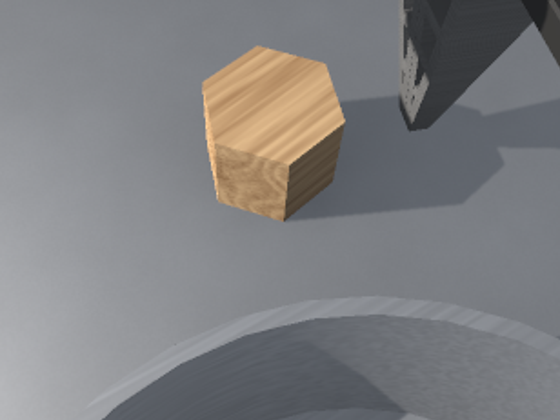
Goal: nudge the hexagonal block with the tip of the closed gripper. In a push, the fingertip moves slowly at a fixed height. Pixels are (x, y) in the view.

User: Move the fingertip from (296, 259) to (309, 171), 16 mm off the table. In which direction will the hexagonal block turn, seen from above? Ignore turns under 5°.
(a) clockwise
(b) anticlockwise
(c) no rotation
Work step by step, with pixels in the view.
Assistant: In the view, it goes mostly up.
The center of mass is at (270, 134).
The push's line passes right of the center of mass.
Pushing up, right of the center of mass, turns it counterclockwise.
Answer: b
